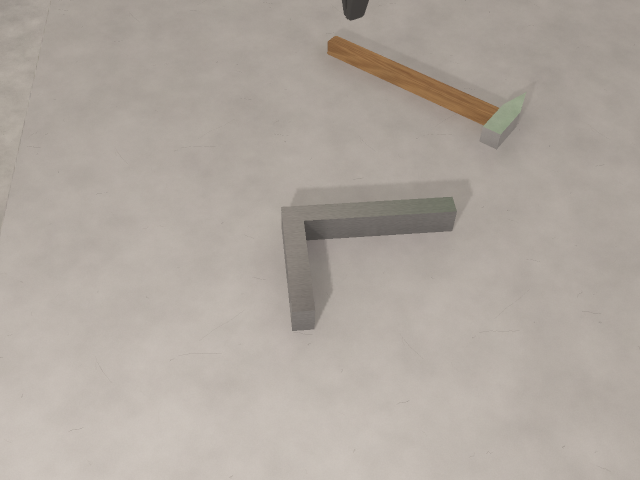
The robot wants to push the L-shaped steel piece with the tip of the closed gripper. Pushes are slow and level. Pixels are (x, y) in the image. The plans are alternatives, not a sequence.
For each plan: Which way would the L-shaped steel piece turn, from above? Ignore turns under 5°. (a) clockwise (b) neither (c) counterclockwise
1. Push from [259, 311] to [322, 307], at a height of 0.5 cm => c
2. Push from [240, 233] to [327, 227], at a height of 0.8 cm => a
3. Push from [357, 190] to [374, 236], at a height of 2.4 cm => a
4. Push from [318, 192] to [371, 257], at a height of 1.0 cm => a
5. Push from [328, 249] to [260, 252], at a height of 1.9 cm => a
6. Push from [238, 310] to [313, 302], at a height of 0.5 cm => c
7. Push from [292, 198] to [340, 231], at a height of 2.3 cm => c
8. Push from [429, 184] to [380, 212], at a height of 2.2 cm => a
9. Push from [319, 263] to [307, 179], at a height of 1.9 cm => a
